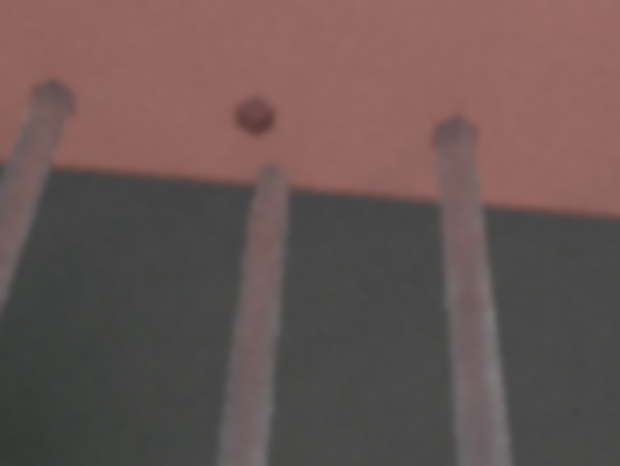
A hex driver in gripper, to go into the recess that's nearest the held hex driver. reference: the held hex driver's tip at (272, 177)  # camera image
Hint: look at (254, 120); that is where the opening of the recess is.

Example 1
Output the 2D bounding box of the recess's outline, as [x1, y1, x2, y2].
[236, 101, 273, 138]
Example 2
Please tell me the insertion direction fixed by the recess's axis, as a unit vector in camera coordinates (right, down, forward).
[0.02, -0.58, 0.81]
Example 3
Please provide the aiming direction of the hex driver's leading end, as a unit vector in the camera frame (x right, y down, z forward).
[0.02, -0.58, 0.81]
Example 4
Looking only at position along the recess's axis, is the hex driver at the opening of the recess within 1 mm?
yes
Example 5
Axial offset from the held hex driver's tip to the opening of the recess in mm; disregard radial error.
0 mm
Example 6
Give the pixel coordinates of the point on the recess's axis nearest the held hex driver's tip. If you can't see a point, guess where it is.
(254, 120)
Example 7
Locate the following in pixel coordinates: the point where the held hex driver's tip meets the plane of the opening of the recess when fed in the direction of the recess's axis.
(272, 177)
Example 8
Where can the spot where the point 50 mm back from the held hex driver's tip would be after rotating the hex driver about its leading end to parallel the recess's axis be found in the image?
(244, 435)
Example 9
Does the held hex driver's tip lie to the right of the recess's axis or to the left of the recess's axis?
right
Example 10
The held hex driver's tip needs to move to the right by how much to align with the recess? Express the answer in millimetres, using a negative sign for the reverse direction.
-3
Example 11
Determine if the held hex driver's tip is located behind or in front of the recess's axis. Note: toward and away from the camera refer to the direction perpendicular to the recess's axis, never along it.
behind
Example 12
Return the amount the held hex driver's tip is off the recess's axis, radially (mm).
7 mm
